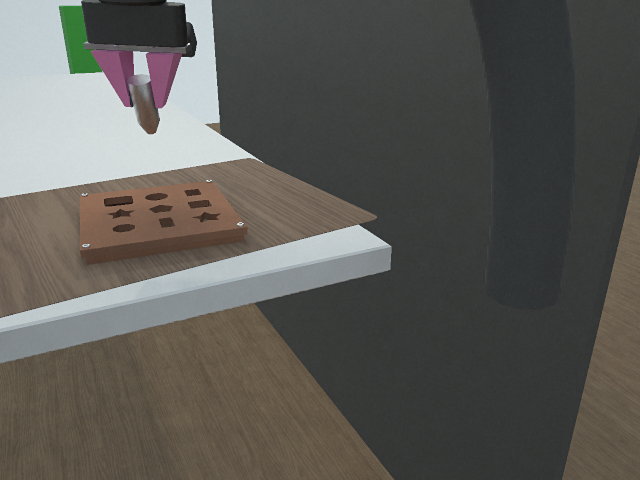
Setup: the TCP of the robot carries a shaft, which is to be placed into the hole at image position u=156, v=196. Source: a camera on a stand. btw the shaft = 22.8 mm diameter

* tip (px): x=151, y=131
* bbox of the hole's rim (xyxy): [144, 193, 168, 200]
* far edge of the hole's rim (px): x=156, y=193
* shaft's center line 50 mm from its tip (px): x=141, y=88
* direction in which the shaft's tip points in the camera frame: [-0.01, 0.73, 0.69]
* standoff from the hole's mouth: 78 mm
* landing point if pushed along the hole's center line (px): x=159, y=201
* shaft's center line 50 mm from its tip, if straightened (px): x=145, y=82
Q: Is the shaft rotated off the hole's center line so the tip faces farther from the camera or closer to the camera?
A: farther
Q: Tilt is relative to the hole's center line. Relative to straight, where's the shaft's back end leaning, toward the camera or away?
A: It's leaning toward the camera.
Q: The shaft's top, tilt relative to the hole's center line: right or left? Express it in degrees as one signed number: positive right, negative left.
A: -5.5
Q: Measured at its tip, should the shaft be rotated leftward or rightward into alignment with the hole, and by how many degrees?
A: Leftward, 5.5°
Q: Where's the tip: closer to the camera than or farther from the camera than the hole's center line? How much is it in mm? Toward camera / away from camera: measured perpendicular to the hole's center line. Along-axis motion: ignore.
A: Unclear from this view: probably between 27 mm closer and 12 mm closer. A closer look or another angle would help.
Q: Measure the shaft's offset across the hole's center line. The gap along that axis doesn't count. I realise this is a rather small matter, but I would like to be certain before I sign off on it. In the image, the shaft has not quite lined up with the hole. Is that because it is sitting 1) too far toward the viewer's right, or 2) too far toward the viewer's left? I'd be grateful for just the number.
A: 1
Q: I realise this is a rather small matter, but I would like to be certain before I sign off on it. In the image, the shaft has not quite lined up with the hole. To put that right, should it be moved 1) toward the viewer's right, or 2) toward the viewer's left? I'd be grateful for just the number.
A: 2
